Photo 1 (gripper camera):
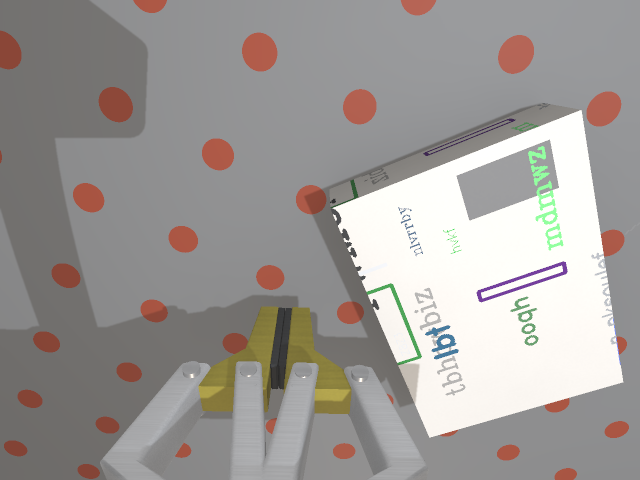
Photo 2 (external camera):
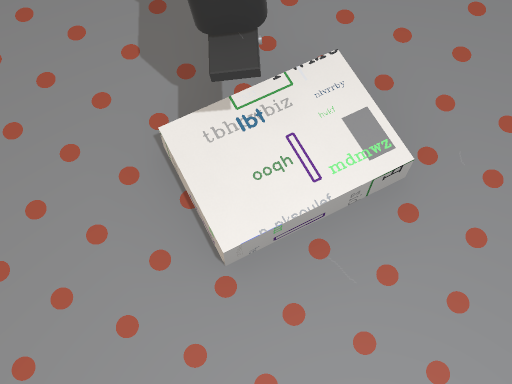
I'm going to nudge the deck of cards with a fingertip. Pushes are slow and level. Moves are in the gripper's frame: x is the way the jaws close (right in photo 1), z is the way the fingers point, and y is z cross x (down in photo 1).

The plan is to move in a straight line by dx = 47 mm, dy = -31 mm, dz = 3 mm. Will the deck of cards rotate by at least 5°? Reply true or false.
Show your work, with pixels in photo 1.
The push goes from [285, 318] to [437, 237].
In photo 1, it goes mostly right.
The center of mass is at [480, 288].
The push's line passes above the center of mass.
Pushing right, above the center of mass, turns it clockwise.
Answer: true

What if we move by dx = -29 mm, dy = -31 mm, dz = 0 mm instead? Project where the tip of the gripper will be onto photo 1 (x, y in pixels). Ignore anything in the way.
[188, 235]
